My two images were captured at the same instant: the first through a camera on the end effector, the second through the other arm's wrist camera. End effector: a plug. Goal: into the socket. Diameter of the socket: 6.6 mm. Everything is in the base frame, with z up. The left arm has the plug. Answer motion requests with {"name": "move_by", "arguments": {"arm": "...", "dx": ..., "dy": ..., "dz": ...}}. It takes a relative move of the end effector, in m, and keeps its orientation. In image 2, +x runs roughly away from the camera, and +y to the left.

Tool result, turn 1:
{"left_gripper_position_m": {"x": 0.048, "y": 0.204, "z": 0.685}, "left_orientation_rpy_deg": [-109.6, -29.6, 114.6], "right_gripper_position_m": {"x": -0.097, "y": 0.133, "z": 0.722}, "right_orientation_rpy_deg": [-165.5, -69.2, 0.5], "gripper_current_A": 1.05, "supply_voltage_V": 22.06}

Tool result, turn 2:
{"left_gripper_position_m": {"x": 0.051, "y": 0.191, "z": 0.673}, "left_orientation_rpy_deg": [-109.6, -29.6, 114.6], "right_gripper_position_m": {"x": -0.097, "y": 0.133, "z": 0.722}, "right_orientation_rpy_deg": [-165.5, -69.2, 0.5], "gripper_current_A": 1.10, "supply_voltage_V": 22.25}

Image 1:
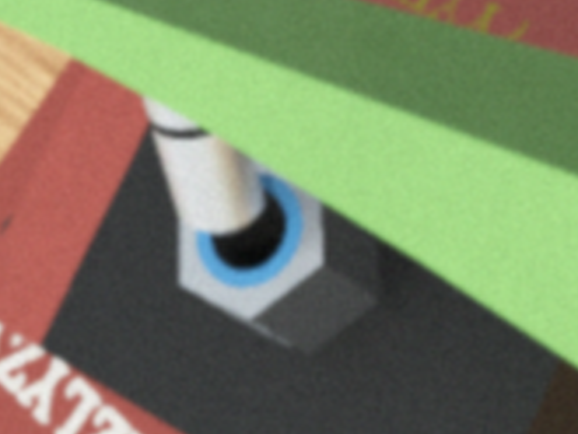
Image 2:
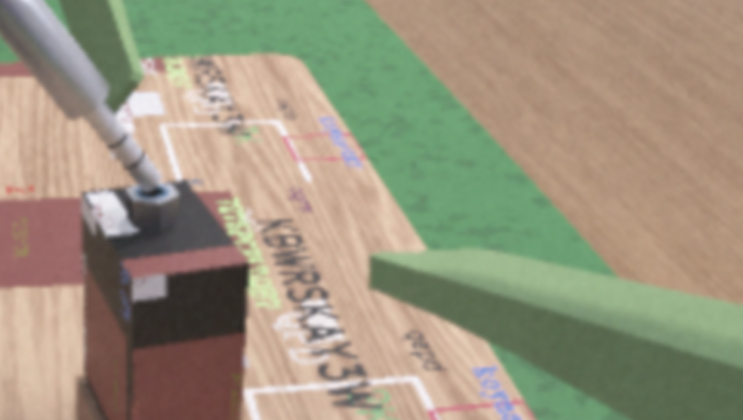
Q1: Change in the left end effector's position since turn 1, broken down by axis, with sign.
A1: {"x": 0.003, "y": -0.013, "z": -0.012}

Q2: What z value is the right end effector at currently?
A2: 0.722 m

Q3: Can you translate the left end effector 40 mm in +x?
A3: {"name": "move_by", "arguments": {"arm": "left", "dx": 0.040, "dy": 0.000, "dz": 0.000}}
